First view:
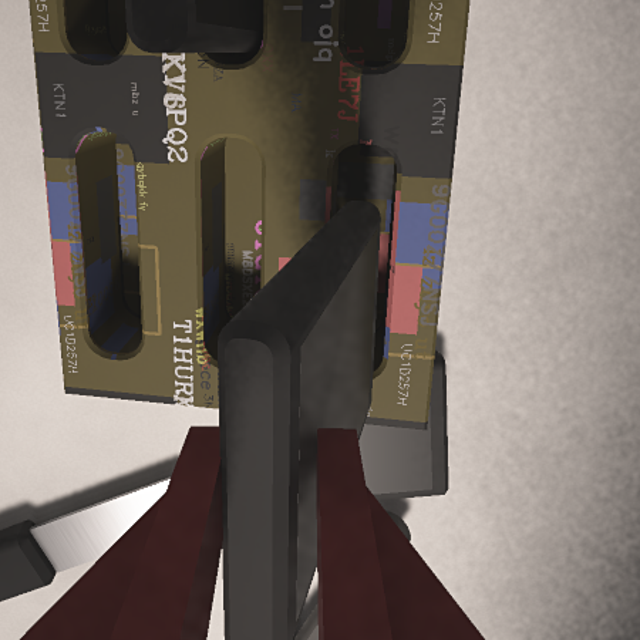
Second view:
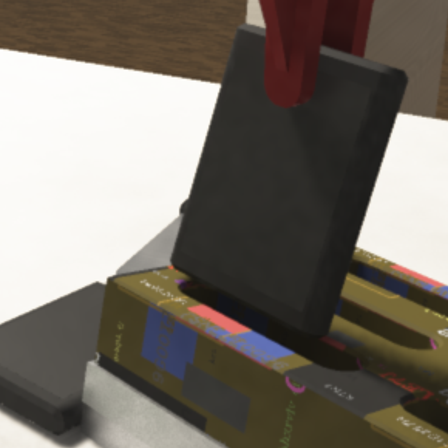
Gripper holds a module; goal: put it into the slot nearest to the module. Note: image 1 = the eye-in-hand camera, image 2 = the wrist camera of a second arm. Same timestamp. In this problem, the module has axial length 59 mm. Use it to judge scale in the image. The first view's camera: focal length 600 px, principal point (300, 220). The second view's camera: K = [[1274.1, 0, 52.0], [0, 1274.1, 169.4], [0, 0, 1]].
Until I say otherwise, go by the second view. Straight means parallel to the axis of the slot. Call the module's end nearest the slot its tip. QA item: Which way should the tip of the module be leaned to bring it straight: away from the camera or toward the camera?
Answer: The tip should be leaned 7° away from the camera.

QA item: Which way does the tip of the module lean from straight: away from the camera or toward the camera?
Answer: The tip leans 7° toward the camera.

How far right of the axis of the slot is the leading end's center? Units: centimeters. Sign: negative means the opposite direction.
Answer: -0.63

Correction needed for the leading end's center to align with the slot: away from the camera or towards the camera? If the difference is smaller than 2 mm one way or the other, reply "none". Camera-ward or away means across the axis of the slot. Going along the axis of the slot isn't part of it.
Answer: Towards

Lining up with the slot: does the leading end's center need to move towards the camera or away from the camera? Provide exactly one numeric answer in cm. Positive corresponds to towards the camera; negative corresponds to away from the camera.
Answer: 0.48

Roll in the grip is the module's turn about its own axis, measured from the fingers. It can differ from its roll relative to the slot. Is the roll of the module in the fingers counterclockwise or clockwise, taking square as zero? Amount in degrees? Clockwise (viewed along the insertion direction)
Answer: 0°
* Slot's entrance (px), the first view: (358, 268)
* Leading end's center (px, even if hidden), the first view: (357, 308)
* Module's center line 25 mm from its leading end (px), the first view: (327, 367)
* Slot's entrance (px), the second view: (268, 322)
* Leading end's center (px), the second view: (243, 301)
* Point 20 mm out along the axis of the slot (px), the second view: (284, 237)
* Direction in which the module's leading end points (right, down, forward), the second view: [-0.25, 0.95, 0.18]
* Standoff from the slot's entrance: 0.20 cm
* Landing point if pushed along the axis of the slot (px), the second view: (242, 309)
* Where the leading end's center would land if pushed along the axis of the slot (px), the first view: (357, 304)

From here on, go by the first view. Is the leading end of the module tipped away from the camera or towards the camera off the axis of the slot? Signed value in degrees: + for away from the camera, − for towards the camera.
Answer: 0

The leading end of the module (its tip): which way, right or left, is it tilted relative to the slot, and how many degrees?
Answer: Right, 9°

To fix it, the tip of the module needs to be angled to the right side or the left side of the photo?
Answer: It needs to be angled to the left side.
